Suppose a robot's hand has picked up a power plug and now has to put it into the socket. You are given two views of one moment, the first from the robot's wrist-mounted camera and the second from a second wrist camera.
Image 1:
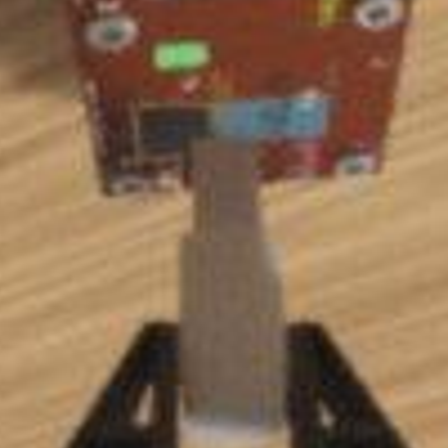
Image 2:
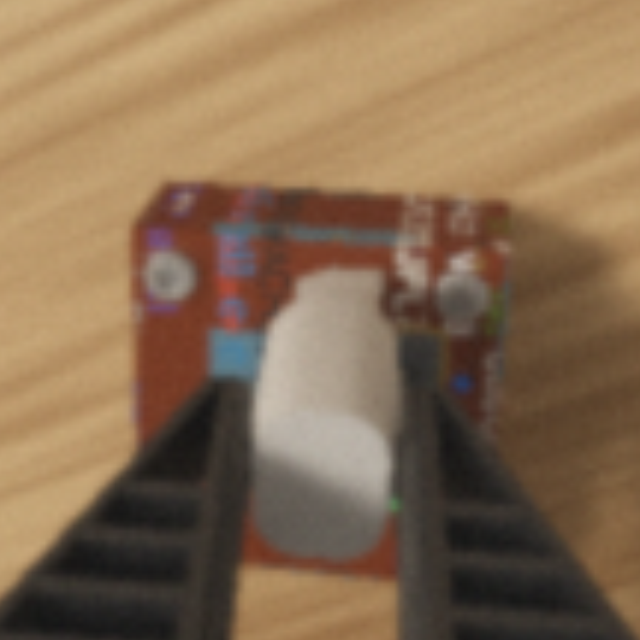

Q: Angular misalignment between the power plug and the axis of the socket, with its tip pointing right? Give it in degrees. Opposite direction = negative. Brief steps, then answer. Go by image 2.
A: Tip at (337, 313)
30 mm back along its center line: (325, 432)
If it were straight, that would be at (306, 433)
The difference has a component of 18.3 px right
At about 9.88 px/mm, that's 18.3 / 9.88 = 1.9 mm
Its rear end leans asin(1.9 / 30) = 4° that way, so its tip points left
Answer: -4
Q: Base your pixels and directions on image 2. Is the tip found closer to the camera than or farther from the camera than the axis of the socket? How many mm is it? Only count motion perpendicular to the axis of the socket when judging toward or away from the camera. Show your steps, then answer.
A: Image 2: tip at (337, 313), socket at (396, 377)
Image 1: tip at (224, 160), socket at (174, 130)
Let g be the gap along the axis, d the offset away from image 2's camera, and s the offset to the right in image 2
s ≈ -8.6 mm
In image 2 it looks -6.6 mm out along the axis: 0.46 g + 0.89 d + 0.05 s = -6.6
In image 1 it looks 5.3 mm out along the axis: 0.81 g - 0.58 d - 0.08 s = 5.3
Solving: g = 0.5 mm, d = -7.2 mm
Answer: closer, 7.2 mm
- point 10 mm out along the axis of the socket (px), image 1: (179, 186)
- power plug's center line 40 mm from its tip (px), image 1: (235, 421)
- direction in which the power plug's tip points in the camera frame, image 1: [-0.02, -0.72, 0.69]
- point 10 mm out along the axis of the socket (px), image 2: (390, 415)
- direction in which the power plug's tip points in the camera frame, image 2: [0.11, -0.30, 0.95]
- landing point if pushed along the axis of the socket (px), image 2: (338, 311)
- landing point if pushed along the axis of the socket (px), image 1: (223, 157)
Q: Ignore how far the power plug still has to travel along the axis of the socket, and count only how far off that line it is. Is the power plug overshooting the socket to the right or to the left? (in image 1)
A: right
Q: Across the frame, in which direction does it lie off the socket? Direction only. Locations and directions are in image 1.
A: right
